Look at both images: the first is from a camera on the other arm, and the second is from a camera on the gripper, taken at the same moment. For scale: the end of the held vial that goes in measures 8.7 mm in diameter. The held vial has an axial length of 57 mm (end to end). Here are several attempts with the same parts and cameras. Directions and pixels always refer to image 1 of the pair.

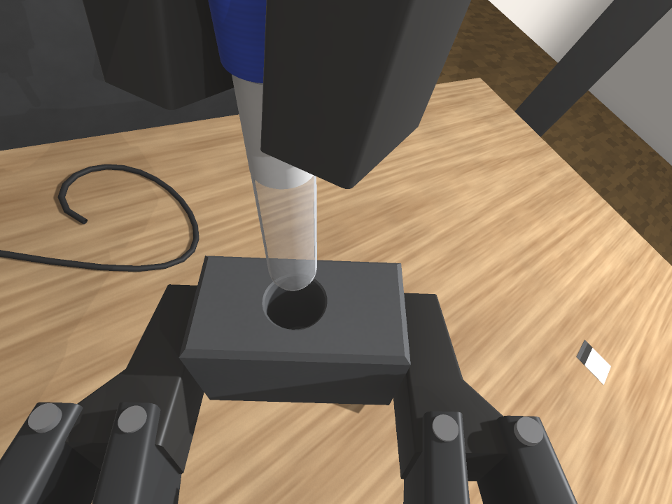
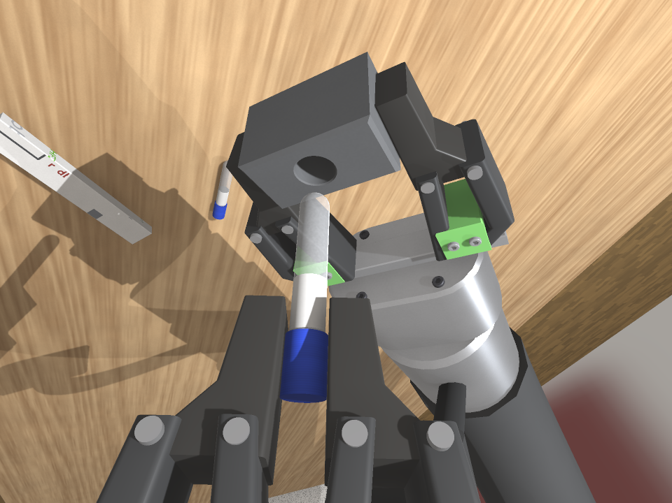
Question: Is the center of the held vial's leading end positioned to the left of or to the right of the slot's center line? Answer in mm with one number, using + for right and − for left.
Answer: 0.1
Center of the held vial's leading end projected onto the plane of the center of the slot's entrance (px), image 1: x=295, y=302
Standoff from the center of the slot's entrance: 9.3 mm

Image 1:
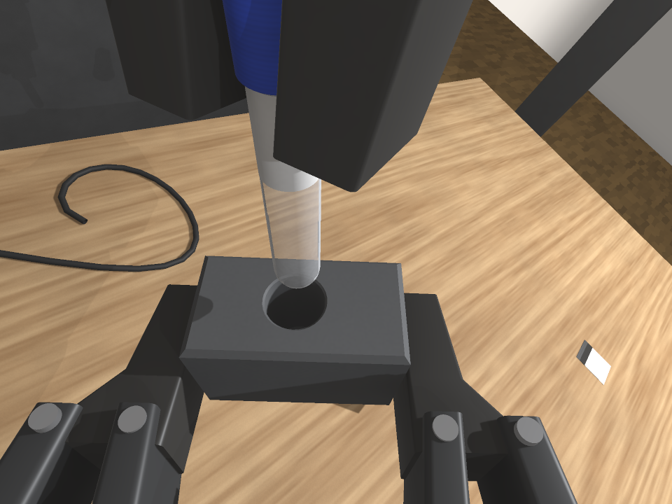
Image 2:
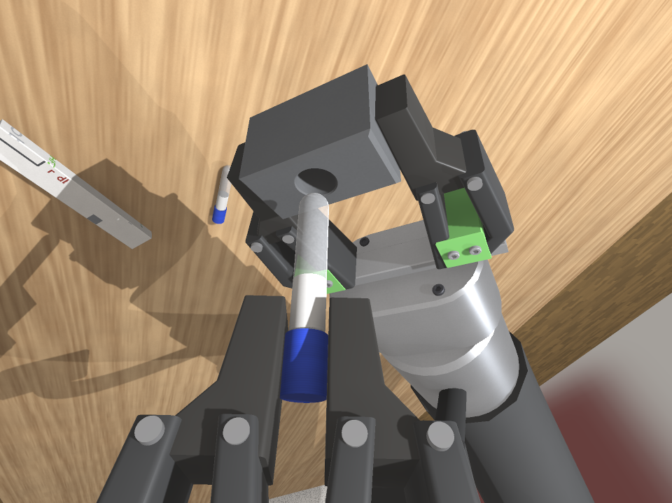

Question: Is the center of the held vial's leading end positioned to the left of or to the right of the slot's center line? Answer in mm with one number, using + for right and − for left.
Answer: 0.9
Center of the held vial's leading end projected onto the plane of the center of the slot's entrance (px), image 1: x=298, y=294
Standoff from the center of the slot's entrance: 6.5 mm
